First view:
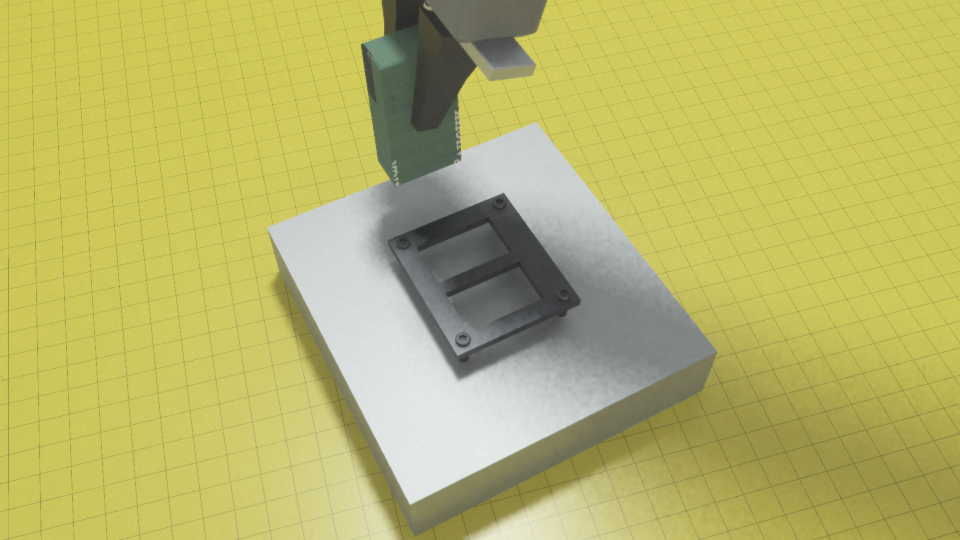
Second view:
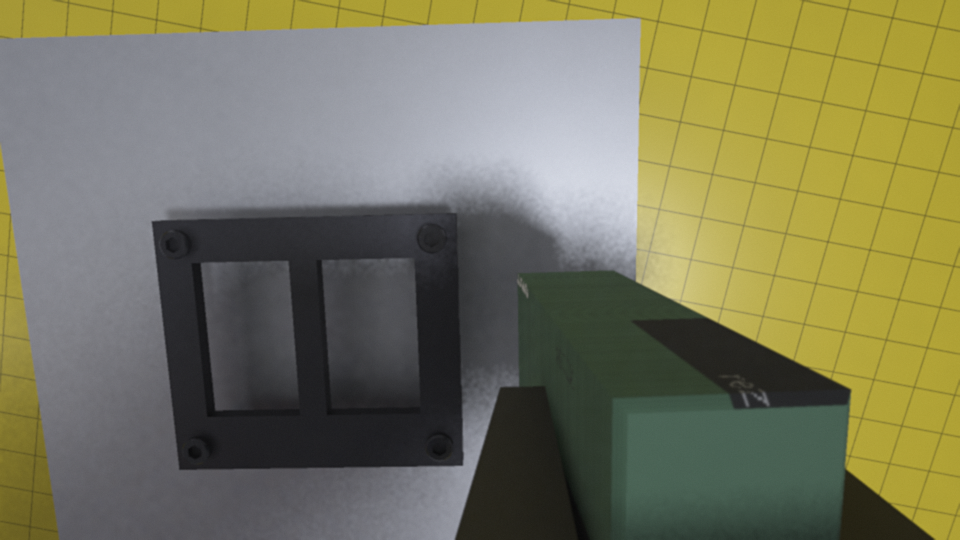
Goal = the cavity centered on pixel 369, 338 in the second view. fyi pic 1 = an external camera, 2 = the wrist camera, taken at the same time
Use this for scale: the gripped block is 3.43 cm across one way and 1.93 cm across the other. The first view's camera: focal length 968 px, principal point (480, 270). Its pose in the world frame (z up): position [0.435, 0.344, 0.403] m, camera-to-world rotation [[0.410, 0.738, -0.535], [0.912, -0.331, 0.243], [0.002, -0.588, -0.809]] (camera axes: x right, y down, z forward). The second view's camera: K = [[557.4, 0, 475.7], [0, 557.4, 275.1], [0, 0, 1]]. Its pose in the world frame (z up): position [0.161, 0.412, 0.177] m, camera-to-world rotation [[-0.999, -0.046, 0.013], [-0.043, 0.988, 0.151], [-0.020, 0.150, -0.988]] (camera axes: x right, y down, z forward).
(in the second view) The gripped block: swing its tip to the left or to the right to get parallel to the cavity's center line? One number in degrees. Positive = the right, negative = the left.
3

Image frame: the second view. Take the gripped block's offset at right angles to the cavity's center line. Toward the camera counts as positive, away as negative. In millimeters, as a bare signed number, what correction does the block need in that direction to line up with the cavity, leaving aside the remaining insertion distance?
-9.0

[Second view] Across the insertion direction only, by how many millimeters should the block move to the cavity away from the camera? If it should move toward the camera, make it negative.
+9.0 mm

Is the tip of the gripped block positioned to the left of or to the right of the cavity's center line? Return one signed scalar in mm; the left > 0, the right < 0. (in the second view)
-42.9

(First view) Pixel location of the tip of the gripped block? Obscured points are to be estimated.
(419, 162)

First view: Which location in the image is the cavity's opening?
(464, 249)

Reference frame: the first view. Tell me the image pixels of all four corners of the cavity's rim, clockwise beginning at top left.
(416, 246), (488, 216), (512, 251), (438, 282)

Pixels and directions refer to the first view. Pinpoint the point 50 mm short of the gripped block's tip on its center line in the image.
(411, 78)

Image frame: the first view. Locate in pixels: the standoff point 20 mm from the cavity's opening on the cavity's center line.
(463, 221)

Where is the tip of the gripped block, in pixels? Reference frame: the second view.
(564, 353)

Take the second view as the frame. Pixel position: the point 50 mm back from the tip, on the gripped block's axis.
(648, 476)

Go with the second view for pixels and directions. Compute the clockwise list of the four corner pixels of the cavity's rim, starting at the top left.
(316, 260), (414, 258), (420, 413), (326, 415)

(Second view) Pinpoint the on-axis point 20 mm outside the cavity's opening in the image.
(348, 364)

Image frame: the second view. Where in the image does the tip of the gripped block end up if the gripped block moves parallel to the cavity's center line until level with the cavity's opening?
(555, 333)

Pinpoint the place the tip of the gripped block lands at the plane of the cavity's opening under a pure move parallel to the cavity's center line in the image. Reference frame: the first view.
(421, 185)
